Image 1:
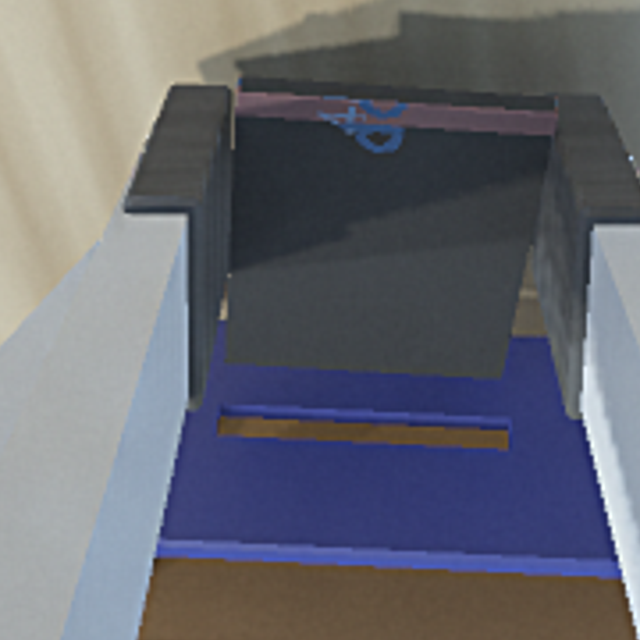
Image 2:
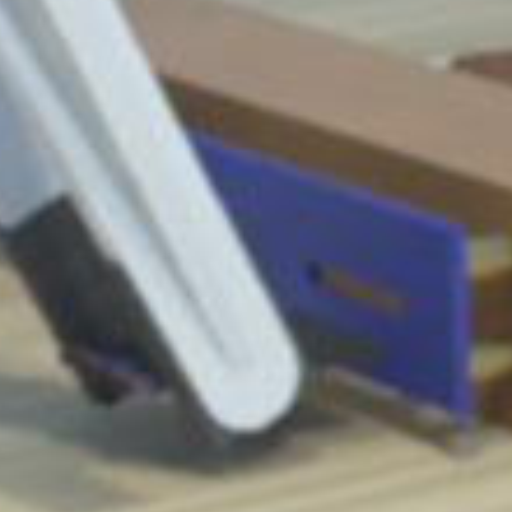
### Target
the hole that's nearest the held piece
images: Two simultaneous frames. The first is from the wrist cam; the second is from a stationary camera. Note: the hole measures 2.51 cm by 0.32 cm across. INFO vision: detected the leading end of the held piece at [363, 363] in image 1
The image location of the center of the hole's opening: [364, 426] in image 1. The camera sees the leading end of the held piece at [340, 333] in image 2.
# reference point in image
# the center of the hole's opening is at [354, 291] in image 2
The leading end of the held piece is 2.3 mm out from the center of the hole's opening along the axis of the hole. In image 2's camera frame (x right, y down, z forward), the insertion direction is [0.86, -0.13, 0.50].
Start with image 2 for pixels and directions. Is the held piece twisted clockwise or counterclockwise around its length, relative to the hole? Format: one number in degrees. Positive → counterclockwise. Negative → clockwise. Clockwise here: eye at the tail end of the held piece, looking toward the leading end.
1
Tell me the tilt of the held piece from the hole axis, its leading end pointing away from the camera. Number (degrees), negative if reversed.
-2
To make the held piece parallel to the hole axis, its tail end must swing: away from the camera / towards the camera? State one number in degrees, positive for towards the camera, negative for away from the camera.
2
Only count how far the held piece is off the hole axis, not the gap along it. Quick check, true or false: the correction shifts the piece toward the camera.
True
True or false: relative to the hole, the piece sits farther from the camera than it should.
True
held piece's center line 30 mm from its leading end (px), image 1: [395, 113]
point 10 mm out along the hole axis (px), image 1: [368, 354]
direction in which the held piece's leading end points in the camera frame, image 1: [-0.09, 0.75, 0.65]
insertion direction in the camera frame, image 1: [-0.05, 0.75, 0.66]
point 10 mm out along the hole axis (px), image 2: [280, 301]
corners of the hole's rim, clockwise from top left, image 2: [307, 260], [402, 296], [403, 322], [308, 285]
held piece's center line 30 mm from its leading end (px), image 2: [111, 369]
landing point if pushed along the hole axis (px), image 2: [357, 331]
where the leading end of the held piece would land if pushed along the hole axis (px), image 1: [362, 379]
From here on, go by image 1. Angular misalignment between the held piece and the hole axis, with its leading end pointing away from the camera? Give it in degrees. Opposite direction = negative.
-1
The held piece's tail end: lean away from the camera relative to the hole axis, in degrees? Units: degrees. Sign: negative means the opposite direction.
1
